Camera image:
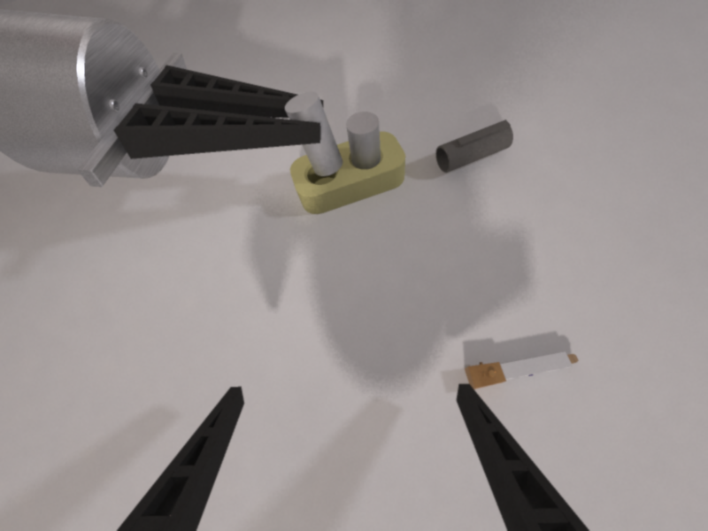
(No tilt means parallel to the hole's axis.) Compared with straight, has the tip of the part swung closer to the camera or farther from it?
closer
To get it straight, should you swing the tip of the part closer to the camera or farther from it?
farther
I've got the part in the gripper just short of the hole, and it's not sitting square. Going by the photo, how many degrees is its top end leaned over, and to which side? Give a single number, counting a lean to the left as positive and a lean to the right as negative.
8°
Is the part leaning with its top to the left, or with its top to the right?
Top to the left
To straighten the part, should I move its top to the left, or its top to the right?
Top to the right
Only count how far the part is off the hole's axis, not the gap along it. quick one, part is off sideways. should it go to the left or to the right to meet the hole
to the left
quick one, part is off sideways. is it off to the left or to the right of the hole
to the right
